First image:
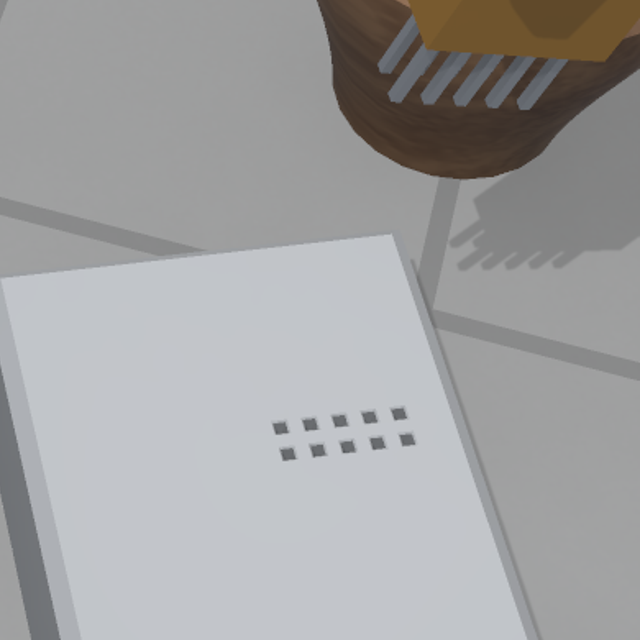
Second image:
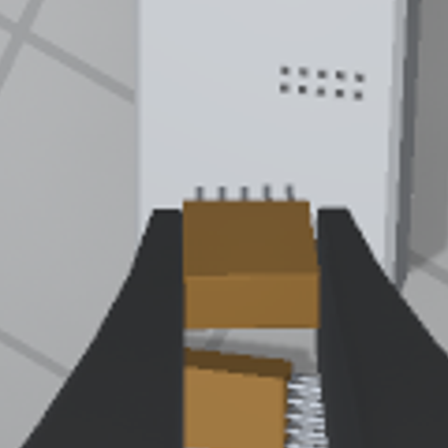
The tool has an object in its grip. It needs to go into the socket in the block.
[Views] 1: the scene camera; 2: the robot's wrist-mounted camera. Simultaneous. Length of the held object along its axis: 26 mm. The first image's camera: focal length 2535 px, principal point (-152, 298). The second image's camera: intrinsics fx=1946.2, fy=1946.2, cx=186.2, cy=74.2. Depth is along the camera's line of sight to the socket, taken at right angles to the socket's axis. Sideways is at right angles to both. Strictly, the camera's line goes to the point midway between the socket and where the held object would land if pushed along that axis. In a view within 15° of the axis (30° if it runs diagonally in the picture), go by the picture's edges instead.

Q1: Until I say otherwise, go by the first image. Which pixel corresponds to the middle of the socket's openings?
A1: (344, 433)
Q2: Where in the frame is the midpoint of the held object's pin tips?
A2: (453, 87)
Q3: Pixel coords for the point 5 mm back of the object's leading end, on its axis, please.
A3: (488, 40)
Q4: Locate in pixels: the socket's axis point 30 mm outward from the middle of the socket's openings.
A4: (418, 218)
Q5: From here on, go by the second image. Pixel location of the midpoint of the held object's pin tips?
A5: (244, 199)
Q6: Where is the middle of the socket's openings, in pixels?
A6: (321, 83)
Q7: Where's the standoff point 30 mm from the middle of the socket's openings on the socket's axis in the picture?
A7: (271, 164)
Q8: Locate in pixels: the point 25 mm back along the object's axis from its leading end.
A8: (251, 299)
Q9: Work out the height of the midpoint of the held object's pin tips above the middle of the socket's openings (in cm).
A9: 4.37 cm
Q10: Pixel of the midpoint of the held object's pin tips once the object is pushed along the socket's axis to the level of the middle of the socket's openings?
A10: (321, 75)
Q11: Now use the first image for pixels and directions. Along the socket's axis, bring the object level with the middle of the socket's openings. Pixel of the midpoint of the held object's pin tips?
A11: (340, 421)
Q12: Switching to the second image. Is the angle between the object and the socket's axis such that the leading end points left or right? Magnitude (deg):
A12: Left, 14 degrees
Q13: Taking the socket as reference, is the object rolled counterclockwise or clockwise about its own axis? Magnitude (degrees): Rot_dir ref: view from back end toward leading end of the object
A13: Counterclockwise, 1 degree
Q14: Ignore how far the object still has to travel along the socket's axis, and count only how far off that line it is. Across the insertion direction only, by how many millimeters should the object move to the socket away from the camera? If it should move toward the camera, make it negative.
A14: +1.0 mm
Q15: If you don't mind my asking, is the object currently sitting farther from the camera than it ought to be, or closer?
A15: closer
